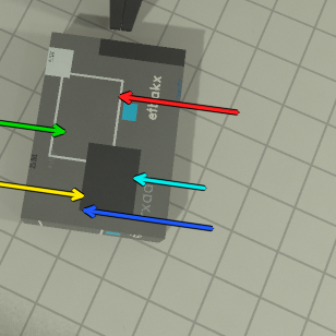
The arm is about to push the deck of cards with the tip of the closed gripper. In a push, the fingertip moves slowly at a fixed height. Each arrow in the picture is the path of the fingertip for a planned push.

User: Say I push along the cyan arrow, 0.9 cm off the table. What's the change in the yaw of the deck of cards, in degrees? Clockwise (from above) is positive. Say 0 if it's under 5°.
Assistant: 10
